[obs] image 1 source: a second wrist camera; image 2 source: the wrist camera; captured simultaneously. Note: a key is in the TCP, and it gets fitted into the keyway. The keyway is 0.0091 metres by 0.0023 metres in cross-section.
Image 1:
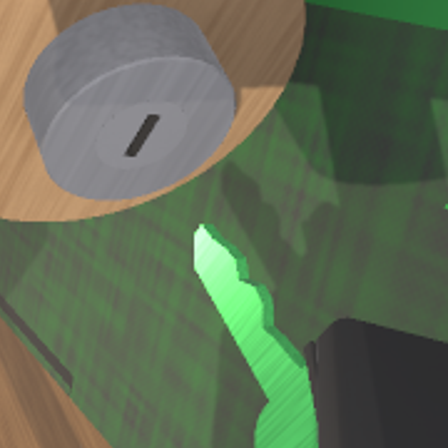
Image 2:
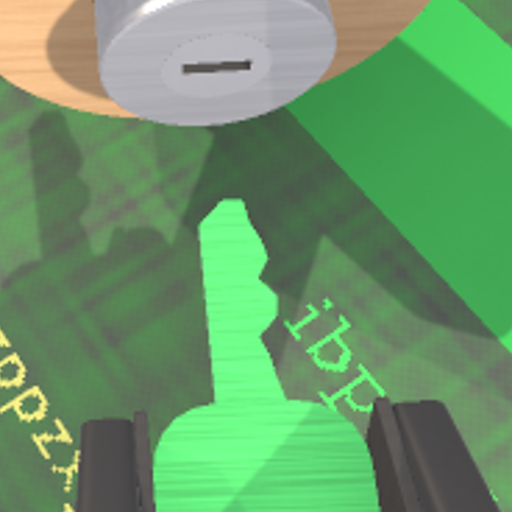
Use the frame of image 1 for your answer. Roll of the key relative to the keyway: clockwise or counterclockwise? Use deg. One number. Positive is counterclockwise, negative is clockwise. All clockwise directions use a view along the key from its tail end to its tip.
+4
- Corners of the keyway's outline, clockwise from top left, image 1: (148, 113), (161, 115), (135, 156), (122, 155)
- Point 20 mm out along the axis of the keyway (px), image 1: (188, 238)
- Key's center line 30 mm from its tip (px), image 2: (258, 448)
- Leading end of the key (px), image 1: (202, 230)
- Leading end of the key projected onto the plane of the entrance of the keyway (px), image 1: (159, 137)
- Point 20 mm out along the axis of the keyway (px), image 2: (235, 203)
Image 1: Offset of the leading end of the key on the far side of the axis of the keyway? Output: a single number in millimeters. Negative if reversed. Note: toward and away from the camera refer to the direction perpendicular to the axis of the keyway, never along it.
+2.2
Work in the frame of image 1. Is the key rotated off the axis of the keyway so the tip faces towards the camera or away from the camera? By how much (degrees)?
Towards, 5 deg
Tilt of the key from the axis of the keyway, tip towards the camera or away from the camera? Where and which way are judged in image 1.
Towards
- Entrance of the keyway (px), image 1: (141, 135)
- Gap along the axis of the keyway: 18.4 mm
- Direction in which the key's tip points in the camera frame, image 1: [-0.39, -0.75, 0.54]
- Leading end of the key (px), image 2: (231, 202)
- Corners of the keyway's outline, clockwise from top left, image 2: (182, 64), (252, 60), (249, 69), (181, 74)
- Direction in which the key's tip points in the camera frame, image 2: [-0.03, -0.94, 0.35]
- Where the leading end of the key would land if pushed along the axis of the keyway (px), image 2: (214, 80)
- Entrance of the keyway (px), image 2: (216, 67)
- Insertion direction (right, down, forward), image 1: [-0.29, -0.74, 0.61]
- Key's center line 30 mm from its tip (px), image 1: (313, 420)
